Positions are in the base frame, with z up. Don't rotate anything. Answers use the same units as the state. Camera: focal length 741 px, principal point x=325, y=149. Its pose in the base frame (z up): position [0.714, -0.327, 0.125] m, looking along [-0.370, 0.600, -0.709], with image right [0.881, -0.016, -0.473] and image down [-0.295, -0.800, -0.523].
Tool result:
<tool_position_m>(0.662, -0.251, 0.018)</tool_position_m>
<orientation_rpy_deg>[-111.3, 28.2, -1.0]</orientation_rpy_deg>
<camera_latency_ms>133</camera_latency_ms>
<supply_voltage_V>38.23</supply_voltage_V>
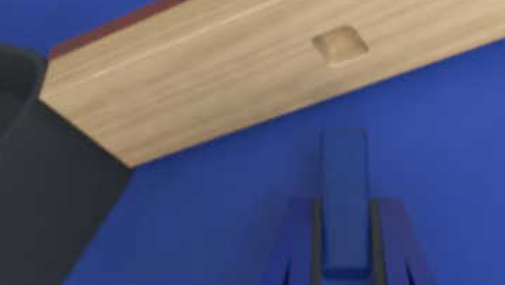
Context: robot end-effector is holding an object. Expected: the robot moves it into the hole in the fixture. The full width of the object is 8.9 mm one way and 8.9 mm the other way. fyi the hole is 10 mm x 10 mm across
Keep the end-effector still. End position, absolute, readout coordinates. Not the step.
(0.662, -0.251, 0.018)

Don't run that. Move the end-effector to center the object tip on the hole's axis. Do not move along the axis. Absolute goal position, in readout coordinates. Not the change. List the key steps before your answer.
Now at (0.662, -0.251, 0.018)
Move by (-0.001, 0.000, 0.000)
x: 0.662 - 0.001 = 0.661
y: -0.251 + 0.000 = -0.251
z: 0.018 + 0.000 = 0.018
So: (0.661, -0.251, 0.018)
